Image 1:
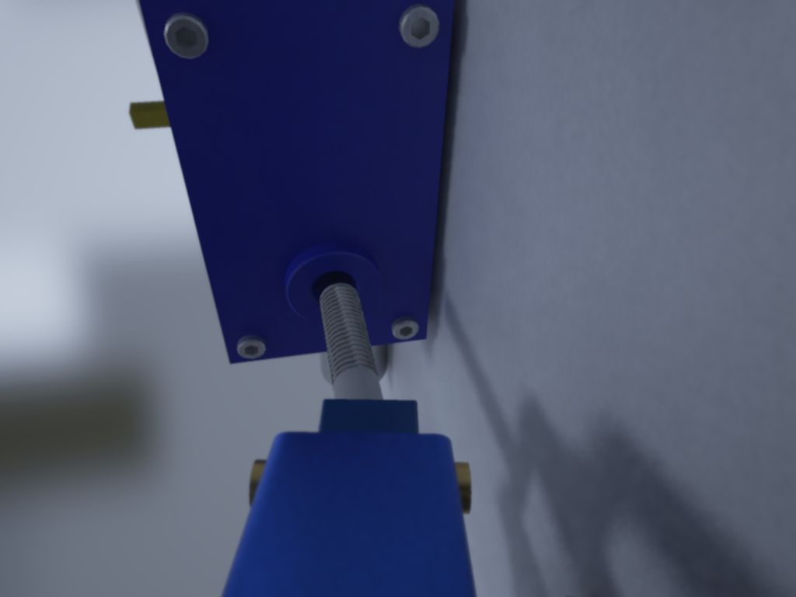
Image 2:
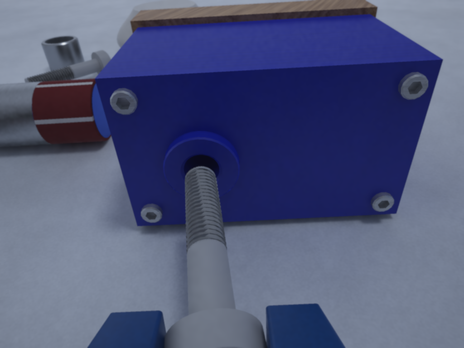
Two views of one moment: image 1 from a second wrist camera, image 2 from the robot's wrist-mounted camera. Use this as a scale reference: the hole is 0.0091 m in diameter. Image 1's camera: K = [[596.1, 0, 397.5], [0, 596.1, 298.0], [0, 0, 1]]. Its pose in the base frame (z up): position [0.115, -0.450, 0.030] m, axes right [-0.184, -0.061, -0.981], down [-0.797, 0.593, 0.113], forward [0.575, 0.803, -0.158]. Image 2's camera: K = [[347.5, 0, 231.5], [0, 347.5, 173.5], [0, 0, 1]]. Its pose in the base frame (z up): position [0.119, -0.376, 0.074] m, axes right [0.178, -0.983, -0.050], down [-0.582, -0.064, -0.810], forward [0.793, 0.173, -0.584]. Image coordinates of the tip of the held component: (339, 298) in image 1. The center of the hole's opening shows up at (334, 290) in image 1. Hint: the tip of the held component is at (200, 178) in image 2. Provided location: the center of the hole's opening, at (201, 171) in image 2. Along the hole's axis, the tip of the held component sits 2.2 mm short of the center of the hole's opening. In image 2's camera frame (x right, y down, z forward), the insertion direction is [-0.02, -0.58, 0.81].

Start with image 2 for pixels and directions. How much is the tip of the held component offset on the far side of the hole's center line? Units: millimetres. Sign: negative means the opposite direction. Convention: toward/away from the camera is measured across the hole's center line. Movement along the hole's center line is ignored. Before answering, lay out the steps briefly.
Image 2: leading end at (200, 178), hole at (201, 171)
Image 1: leading end at (339, 298), hole at (334, 290)
Let g be the gap along the axis, d the offset away from image 2's camera, and s the offset to the right in image 2
s ≈ -0.1 mm
In image 2 it looks 1.8 mm out along the axis: 0.58 g + 0.81 d = 1.8
In image 1 it looks 0.6 mm across the axis (right is positive): 0.97 d + 0.26 s = 0.6
Solving: g = 2.2 mm, d = 0.6 mm
Final answer: 0.6

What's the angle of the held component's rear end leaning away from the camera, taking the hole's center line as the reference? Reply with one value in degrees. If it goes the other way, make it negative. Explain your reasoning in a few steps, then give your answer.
Leading end at (200, 178)
30 mm back along its center line: (209, 275)
If it were straight, that would be at (191, 277)
The difference has a component of 2.3 px closer to the camera
At about 3.55 px/mm, that's 2.3 / 3.55 = 0.6 mm
Its rear end leans asin(0.6 / 30) = 1° that way, so its leading end points farther from the camera
Final answer: -1

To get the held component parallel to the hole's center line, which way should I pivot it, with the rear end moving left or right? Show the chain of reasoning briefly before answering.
Leading end at (200, 178)
30 mm back along its center line: (209, 275)
If it were straight, that would be at (191, 277)
The difference has a component of 17.8 px right
At about 5.55 px/mm, that's 17.8 / 5.55 = 3.2 mm
Its rear end leans asin(3.2 / 30) = 6° that way, so its leading end points left
Final answer: left
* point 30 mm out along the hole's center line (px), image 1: (355, 409)
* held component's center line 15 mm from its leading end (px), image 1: (348, 346)
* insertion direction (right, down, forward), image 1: [-0.19, -0.67, 0.72]
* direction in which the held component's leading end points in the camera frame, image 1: [-0.19, -0.58, 0.79]
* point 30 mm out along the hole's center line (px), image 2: (192, 265)
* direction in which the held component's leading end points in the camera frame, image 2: [-0.13, -0.57, 0.81]
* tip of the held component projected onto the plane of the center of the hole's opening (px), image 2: (200, 173)
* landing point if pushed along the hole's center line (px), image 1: (337, 291)
